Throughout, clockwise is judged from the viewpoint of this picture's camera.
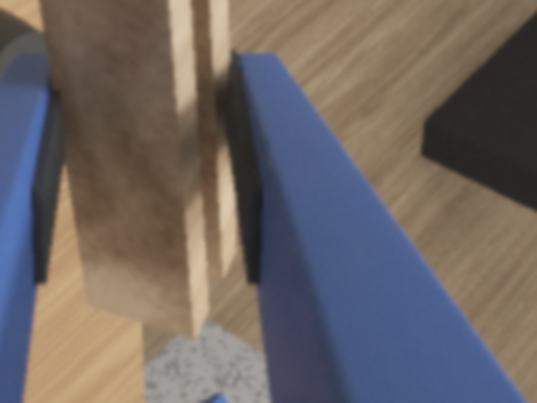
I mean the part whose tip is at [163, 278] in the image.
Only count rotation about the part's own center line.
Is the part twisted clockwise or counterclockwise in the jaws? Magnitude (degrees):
Clockwise, 23°
